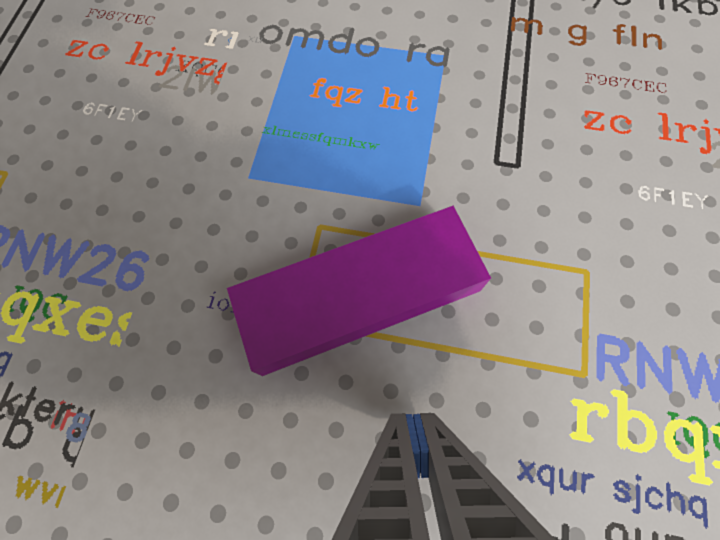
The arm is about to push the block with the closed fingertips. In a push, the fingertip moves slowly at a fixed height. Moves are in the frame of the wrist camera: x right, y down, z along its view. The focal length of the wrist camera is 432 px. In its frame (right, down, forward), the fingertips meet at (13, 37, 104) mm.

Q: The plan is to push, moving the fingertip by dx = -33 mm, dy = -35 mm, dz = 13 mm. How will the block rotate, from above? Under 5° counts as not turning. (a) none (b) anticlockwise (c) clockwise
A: c

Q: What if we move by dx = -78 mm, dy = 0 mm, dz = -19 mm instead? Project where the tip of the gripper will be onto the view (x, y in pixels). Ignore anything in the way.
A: (24, 460)
